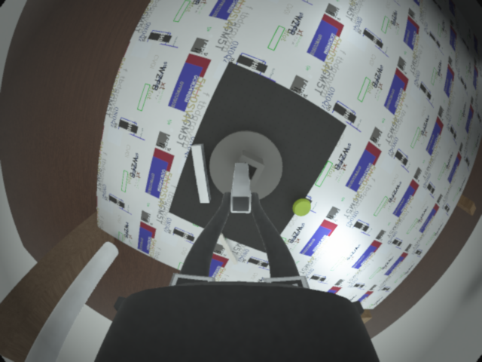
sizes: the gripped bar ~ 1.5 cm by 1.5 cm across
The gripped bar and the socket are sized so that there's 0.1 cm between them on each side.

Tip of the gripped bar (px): [241, 169]
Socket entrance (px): [247, 171]
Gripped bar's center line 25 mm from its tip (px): [241, 175]
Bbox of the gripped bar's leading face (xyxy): [235, 162, 247, 175]
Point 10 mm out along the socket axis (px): [247, 173]
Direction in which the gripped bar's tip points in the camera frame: [0.01, -0.35, 0.94]
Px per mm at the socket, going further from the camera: 0.8
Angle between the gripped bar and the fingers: 0 degrees
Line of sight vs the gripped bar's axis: 17 degrees

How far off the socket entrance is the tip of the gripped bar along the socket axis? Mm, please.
Hard to tell from this far: about 0 to 13 mm. A closer look would settle it.
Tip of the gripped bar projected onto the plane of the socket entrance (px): [241, 167]
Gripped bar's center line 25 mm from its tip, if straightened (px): [240, 175]

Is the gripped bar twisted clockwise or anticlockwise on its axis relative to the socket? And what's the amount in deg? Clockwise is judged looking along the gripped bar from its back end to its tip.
24 degrees anticlockwise

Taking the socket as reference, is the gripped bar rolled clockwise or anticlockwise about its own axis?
Anticlockwise

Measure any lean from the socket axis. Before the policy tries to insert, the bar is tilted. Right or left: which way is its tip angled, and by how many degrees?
Left, 2 degrees

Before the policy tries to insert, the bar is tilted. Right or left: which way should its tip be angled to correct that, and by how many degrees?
Right, 2 degrees

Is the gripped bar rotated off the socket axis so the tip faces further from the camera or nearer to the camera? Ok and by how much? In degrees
0 degrees

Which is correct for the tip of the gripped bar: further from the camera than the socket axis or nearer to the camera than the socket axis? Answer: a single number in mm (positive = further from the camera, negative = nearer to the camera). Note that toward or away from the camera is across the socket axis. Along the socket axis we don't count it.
-4.3

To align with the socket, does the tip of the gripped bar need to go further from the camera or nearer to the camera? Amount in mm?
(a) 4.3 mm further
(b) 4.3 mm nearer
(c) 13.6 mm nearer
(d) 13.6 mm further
a
